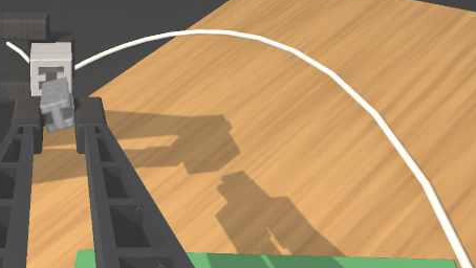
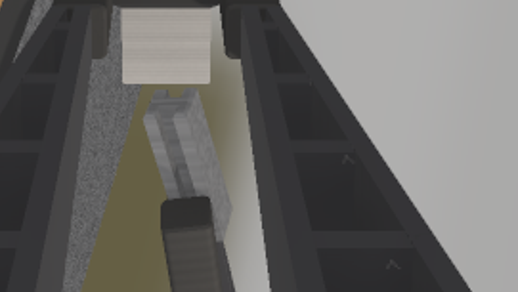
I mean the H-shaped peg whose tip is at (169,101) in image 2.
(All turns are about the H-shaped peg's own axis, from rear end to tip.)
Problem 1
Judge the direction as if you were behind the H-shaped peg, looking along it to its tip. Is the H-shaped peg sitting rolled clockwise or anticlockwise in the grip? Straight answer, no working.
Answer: anticlockwise

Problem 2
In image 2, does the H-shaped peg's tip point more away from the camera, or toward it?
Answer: toward

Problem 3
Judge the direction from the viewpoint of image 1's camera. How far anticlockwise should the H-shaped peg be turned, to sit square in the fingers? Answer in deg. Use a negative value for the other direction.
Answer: -16

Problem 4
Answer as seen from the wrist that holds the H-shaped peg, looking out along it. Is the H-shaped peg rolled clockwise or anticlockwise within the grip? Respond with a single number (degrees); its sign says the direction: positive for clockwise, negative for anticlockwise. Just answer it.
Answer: -16
